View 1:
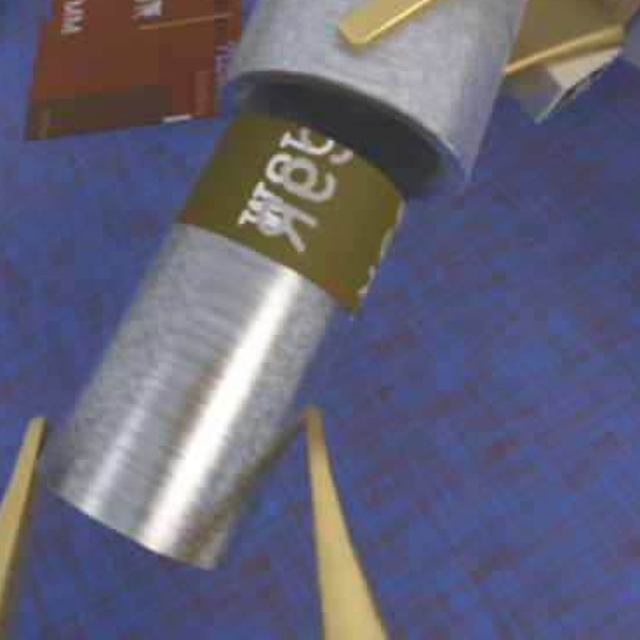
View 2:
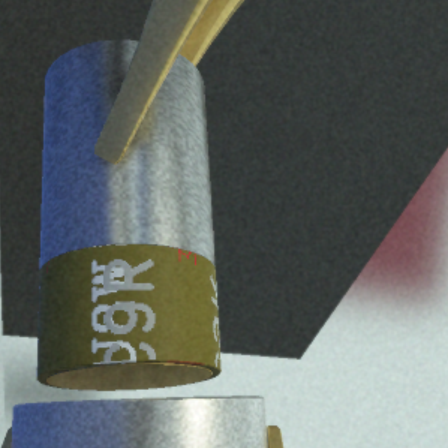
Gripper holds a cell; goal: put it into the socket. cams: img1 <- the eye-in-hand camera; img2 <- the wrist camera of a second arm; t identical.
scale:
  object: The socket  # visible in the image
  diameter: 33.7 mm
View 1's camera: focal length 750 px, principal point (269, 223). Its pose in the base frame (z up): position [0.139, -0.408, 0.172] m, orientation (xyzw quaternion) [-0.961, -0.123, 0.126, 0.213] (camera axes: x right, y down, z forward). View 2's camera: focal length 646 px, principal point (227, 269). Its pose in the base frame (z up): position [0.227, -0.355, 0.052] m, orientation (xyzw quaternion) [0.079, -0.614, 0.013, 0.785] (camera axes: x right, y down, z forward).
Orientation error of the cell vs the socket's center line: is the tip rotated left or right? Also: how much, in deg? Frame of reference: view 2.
0.8 degrees right
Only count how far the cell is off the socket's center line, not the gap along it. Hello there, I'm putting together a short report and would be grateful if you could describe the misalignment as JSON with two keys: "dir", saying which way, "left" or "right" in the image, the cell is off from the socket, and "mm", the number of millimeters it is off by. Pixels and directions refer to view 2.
{"dir": "left", "mm": 2.0}
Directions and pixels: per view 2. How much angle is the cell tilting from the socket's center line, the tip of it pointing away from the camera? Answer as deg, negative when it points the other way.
-5.9
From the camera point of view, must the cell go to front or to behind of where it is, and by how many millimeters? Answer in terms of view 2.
To front, 2.6 mm
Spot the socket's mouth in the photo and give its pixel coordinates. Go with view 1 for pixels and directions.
(336, 148)
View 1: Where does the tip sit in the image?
(314, 169)
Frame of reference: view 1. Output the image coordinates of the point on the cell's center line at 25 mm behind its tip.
(245, 301)
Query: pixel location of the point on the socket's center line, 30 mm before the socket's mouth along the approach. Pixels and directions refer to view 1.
(271, 315)
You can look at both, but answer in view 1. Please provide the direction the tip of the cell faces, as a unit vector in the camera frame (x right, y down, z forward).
[0.45, -0.86, 0.23]
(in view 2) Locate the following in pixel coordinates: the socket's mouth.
(142, 400)
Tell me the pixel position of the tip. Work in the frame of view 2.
(131, 378)
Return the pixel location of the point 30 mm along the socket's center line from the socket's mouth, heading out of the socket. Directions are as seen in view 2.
(141, 236)
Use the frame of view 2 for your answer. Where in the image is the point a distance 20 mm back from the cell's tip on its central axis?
(129, 274)
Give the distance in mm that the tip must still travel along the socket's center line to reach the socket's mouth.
4.0 mm
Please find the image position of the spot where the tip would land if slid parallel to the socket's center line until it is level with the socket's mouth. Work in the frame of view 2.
(131, 401)
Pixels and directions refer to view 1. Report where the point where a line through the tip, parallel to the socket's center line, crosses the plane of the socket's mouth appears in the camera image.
(322, 148)
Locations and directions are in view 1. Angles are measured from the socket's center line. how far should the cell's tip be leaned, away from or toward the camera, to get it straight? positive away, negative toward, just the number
+1.9°
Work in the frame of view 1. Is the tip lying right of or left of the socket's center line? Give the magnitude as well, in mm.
2.2 mm left
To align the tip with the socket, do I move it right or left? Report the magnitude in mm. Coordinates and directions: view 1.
2.2 mm right
